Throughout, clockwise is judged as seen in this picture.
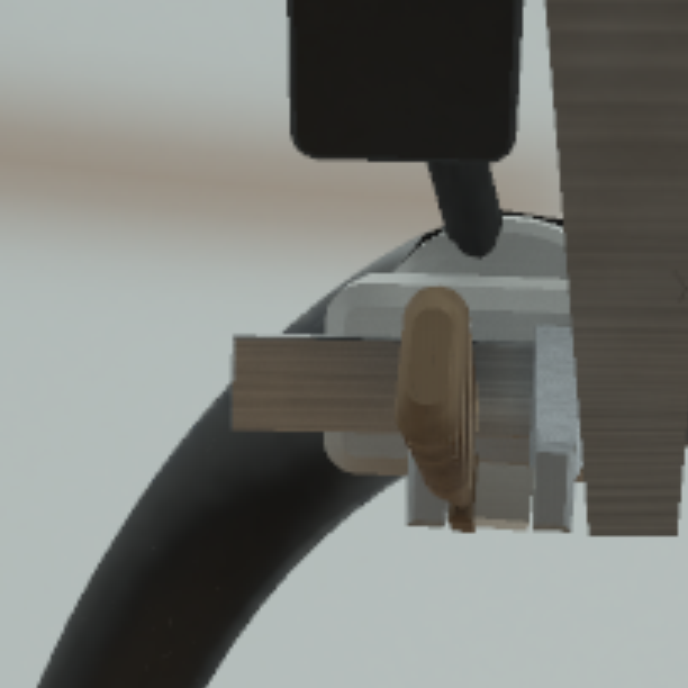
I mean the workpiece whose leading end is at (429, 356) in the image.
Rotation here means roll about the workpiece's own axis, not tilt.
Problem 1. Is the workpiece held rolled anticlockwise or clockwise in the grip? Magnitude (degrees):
3 deg clockwise
